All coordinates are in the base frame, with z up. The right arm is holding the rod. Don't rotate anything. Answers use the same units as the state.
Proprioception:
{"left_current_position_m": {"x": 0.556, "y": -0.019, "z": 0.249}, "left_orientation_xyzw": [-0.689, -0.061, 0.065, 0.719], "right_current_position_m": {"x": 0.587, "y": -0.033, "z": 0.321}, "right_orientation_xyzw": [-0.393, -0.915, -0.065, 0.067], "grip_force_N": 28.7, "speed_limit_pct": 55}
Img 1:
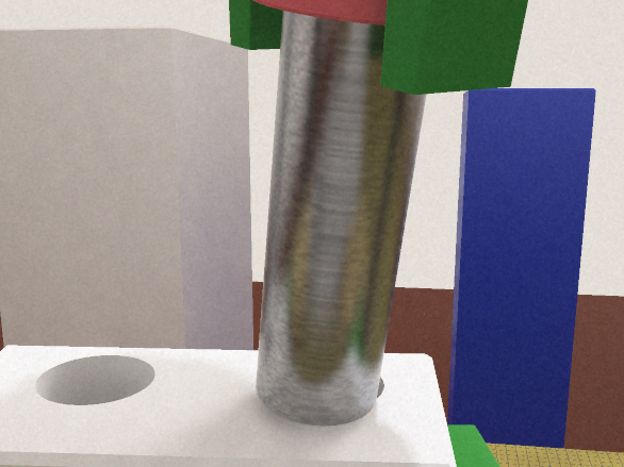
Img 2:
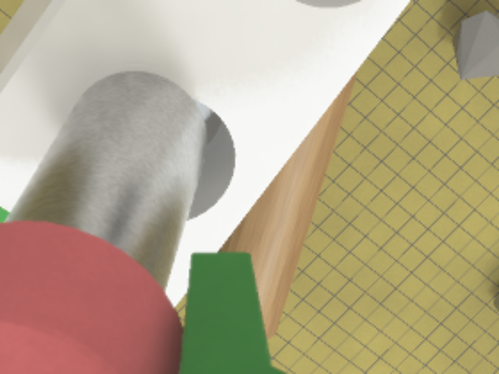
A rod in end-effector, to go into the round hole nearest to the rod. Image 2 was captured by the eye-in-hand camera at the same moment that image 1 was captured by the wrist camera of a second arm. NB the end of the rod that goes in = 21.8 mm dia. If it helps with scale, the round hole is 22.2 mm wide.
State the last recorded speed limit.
55%
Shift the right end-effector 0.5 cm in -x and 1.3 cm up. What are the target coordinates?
{"x": 0.582, "y": -0.033, "z": 0.334}
